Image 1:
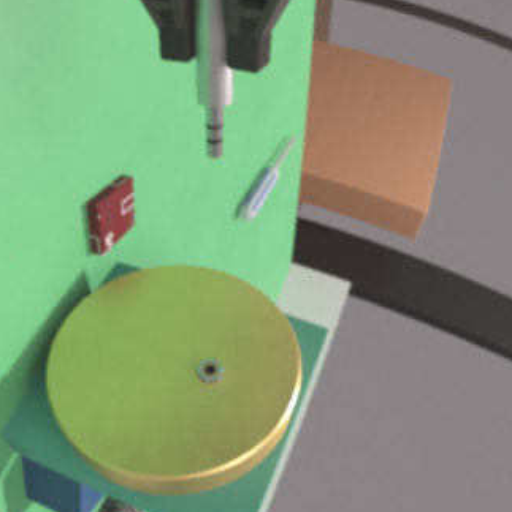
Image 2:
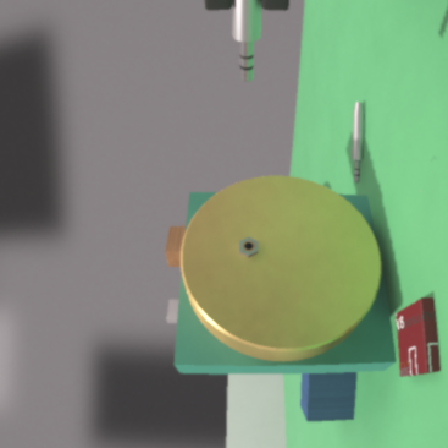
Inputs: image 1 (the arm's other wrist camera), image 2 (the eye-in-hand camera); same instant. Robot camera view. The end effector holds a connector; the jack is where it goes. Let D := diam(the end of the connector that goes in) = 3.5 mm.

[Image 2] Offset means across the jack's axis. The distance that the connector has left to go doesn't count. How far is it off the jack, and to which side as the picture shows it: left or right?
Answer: 1 mm to the left
